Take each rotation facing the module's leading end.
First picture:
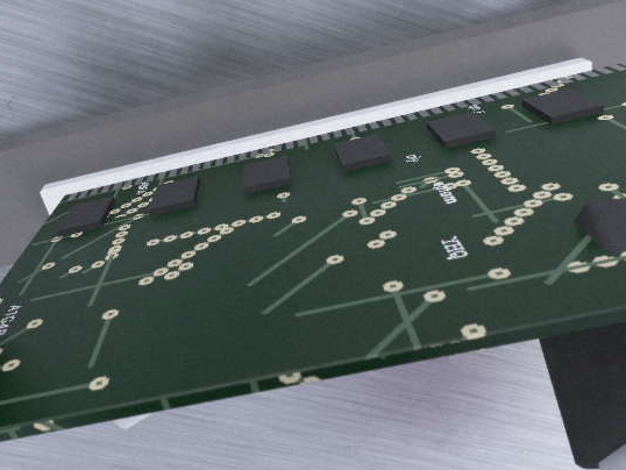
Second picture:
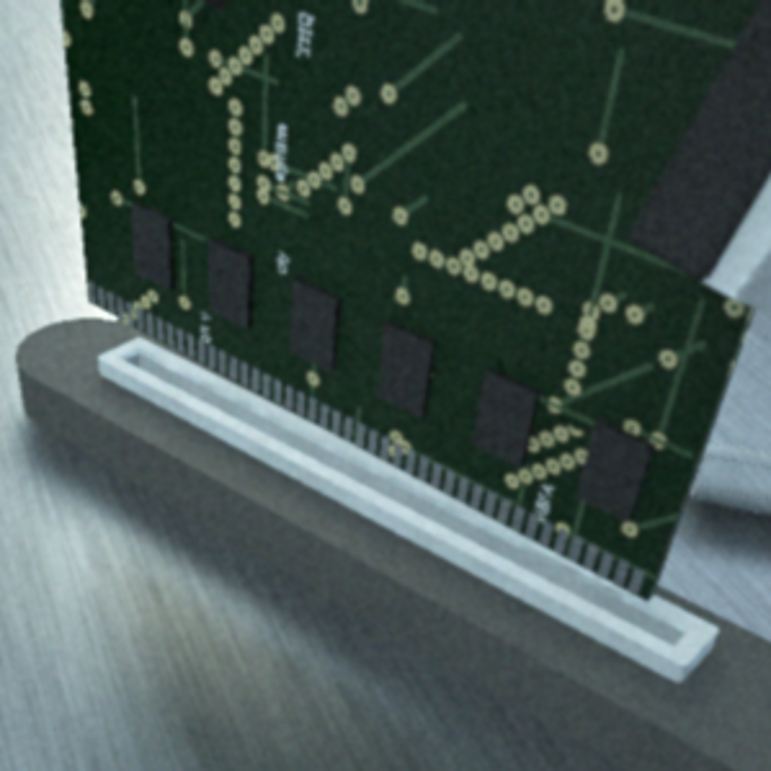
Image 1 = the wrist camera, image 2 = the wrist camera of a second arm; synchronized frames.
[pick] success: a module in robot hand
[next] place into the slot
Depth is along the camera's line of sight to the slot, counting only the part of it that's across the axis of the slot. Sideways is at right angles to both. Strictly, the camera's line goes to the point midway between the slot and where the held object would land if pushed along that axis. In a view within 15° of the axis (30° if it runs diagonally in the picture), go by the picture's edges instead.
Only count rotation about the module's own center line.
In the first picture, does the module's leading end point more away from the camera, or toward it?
Away

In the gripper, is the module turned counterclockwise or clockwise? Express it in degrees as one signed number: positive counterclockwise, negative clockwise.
-14
